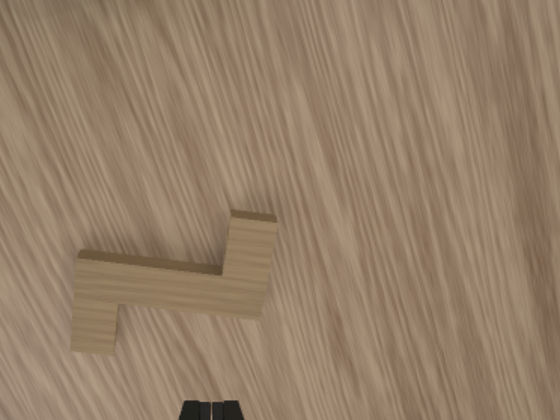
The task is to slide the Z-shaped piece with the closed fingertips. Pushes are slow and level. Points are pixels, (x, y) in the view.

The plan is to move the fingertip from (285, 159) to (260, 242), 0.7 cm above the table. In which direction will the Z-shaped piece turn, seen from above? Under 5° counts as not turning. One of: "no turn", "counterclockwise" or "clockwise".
clockwise
